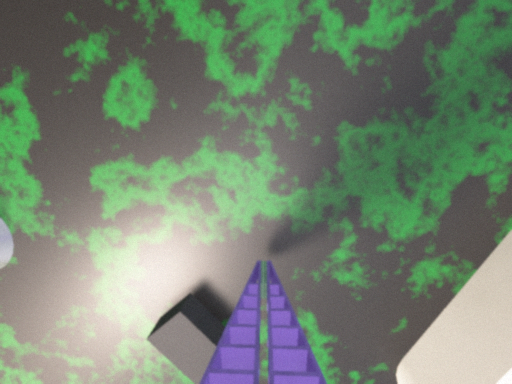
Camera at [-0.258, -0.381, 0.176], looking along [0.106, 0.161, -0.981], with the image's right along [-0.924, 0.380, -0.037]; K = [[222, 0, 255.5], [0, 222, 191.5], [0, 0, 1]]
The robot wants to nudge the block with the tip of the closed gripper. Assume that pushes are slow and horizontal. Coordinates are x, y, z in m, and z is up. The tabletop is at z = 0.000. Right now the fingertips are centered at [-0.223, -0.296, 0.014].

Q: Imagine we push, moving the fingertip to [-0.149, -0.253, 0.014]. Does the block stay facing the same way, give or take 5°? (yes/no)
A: yes
